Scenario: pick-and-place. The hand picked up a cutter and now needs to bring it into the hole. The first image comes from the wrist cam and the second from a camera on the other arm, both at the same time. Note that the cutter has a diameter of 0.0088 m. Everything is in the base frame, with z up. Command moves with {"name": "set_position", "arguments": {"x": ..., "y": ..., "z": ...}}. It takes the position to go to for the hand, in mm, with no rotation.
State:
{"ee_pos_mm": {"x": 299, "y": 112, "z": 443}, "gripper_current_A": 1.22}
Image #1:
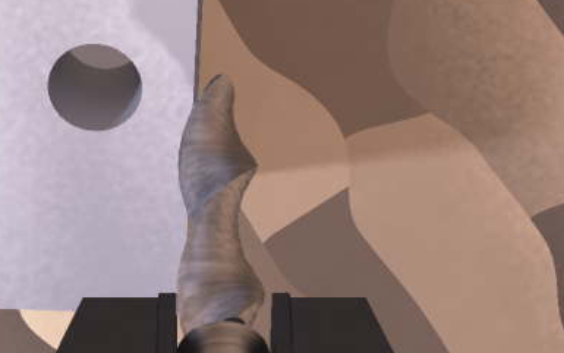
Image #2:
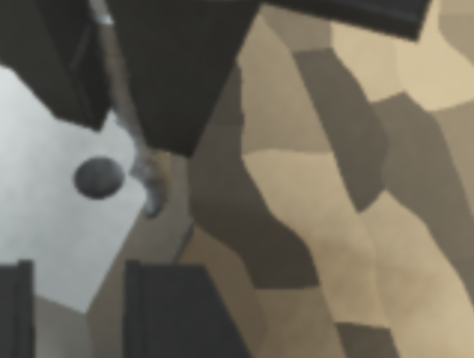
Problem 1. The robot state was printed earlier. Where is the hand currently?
{"x": 299, "y": 112, "z": 443}

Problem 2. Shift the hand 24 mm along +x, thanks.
{"name": "set_position", "arguments": {"x": 323, "y": 112, "z": 443}}
